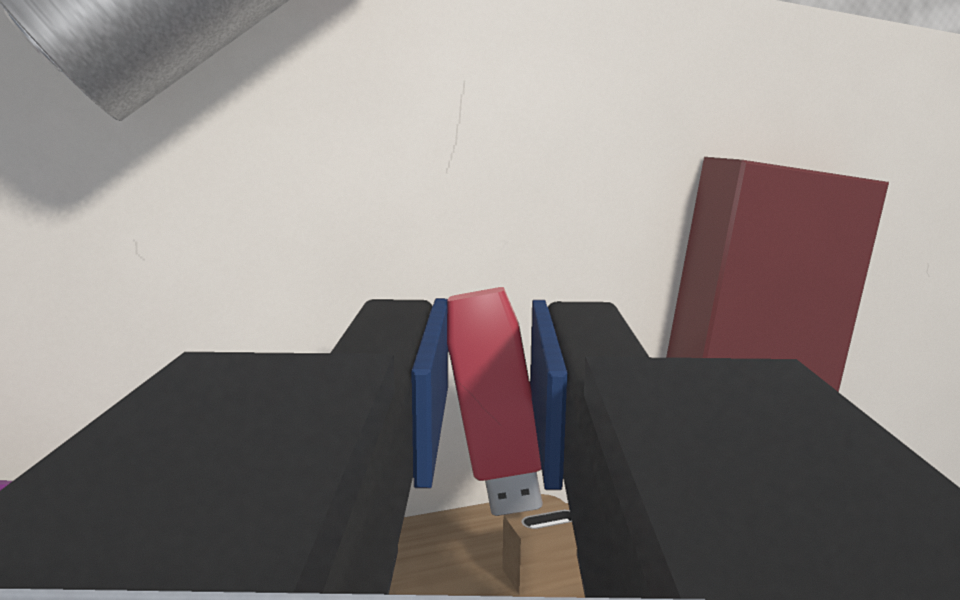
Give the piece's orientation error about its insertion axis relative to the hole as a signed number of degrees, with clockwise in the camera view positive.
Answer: 20°

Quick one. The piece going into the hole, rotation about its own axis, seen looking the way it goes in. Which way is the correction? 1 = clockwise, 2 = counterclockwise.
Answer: 2

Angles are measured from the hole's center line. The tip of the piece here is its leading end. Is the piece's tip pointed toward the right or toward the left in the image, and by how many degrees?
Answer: Toward the right, 11°

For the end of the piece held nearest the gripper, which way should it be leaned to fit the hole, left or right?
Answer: right

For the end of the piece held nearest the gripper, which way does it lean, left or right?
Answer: left

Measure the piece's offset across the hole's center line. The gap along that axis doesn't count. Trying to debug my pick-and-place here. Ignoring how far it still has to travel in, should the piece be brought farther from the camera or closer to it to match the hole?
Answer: Farther

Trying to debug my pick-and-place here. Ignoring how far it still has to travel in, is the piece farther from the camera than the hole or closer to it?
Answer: Closer

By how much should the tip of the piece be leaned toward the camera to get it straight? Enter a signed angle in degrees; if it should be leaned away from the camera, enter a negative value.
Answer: -3°

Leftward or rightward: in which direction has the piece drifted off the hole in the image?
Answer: Leftward

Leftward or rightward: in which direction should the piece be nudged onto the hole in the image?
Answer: Rightward
